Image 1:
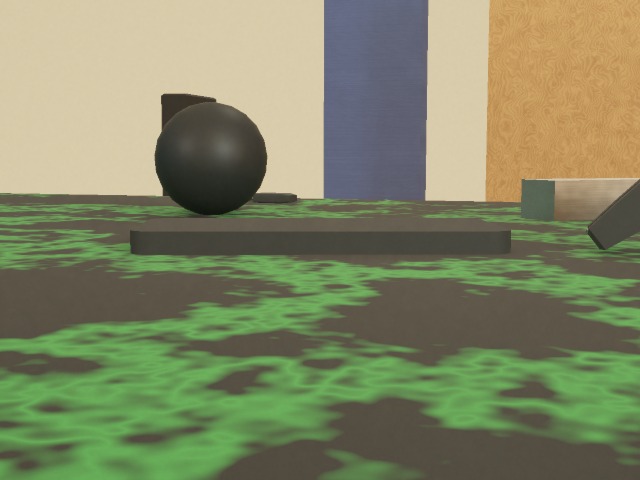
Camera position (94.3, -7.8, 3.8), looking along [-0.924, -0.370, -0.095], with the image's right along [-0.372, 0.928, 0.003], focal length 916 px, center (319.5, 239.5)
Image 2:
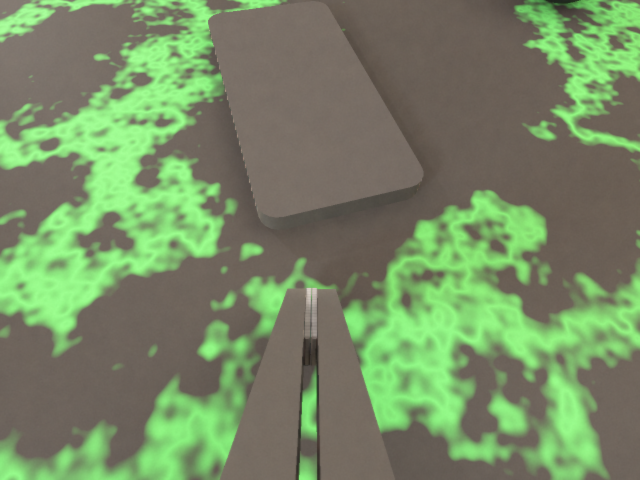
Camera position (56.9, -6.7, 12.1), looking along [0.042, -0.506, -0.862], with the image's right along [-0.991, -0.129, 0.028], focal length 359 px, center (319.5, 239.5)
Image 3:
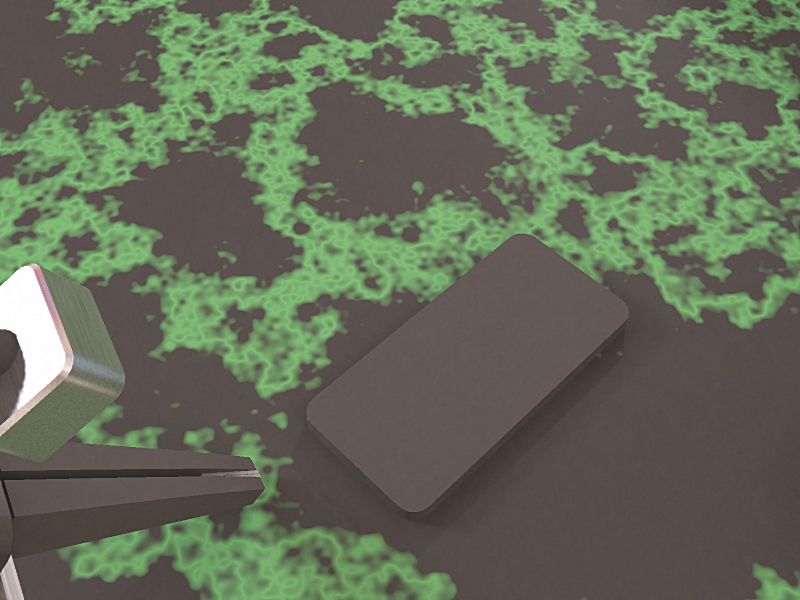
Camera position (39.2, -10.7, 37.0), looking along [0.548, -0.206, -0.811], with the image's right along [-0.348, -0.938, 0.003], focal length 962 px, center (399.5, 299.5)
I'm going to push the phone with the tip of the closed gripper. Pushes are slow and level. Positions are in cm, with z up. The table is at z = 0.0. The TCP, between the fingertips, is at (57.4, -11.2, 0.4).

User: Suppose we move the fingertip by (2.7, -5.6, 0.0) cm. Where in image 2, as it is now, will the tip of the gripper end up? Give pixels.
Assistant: (267, 167)

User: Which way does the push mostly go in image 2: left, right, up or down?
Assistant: up

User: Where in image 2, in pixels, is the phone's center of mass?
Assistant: (299, 92)

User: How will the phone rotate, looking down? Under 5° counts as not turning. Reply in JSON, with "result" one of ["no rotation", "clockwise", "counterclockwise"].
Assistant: {"result": "clockwise"}
